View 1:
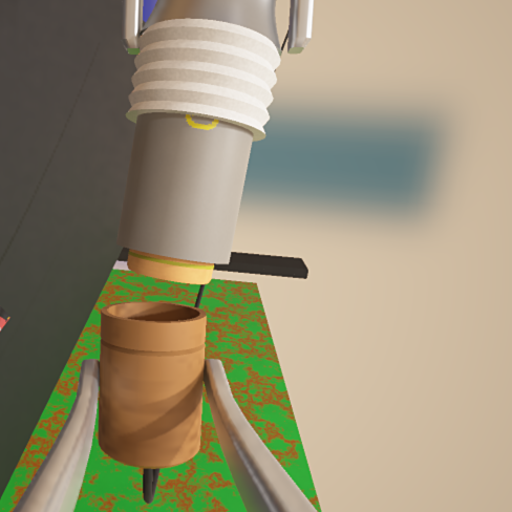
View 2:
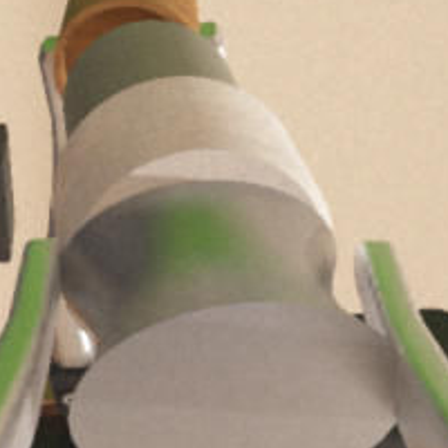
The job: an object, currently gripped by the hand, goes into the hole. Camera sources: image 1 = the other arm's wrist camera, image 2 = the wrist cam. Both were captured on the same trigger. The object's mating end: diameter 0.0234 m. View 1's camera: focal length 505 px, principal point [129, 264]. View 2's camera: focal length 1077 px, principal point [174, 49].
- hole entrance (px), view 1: [153, 311]
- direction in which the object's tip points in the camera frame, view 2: [-0.14, -0.35, 0.93]
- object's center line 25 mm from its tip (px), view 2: [163, 147]
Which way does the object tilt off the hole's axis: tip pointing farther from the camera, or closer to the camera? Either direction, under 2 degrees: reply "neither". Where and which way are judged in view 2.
neither
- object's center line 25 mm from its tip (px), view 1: [184, 184]
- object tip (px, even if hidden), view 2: [145, 88]
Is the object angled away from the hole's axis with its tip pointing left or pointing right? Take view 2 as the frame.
left
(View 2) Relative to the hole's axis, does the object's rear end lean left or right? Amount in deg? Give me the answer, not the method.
8 degrees right
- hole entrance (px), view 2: [127, 68]
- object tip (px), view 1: [168, 275]
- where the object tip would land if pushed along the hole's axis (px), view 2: [146, 67]
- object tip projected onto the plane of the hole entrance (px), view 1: [166, 311]
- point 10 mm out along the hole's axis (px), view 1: [154, 275]
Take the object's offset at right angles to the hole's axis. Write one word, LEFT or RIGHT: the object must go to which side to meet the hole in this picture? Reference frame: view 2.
LEFT
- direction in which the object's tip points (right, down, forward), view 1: [-0.17, 0.98, 0.11]
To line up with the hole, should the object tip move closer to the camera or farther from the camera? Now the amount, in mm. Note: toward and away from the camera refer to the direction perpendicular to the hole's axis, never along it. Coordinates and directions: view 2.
0.5 mm farther
